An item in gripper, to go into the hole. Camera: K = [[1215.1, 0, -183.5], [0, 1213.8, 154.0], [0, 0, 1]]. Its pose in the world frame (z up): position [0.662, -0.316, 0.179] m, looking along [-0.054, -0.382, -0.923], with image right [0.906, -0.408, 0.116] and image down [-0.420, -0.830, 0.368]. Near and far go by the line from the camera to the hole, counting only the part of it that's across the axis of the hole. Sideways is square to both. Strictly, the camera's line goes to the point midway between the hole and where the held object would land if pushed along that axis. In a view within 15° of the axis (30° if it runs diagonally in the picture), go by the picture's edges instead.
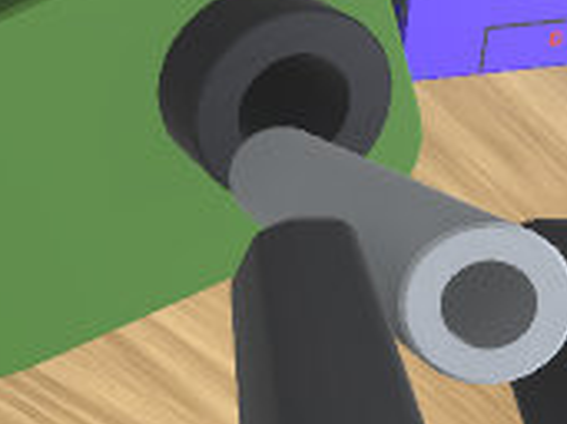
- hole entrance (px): (294, 109)
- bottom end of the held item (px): (280, 176)
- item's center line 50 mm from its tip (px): (475, 296)
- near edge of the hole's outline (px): (254, 78)
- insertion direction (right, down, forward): [-0.12, -0.37, 0.92]
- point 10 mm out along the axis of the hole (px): (341, 141)
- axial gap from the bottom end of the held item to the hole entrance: 10.6 mm
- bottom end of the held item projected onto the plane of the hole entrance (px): (235, 139)
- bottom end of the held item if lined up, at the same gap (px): (344, 143)

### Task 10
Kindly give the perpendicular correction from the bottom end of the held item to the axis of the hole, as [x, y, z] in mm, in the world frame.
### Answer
[7.1, 0.4, 0.0]

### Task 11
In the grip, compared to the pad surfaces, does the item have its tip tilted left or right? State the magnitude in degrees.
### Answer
right, 6.6°

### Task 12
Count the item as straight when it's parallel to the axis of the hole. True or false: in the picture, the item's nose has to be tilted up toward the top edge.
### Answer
True

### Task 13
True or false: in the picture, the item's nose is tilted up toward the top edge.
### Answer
False

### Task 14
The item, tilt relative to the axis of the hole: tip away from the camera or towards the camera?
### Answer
away

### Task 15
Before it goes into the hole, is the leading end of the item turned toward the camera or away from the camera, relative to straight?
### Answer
away

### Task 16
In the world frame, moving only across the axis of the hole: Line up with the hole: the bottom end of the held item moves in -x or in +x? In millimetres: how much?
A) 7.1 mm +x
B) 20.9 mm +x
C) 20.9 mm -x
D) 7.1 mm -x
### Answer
A

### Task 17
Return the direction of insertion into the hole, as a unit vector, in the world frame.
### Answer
[0.00, 0.00, -1.00]

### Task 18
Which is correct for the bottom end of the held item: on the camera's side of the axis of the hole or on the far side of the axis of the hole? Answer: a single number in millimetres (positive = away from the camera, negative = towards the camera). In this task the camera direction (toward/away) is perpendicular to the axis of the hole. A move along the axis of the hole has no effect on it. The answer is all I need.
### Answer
-3.2

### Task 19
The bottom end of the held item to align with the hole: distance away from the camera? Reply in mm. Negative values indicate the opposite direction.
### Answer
3.2
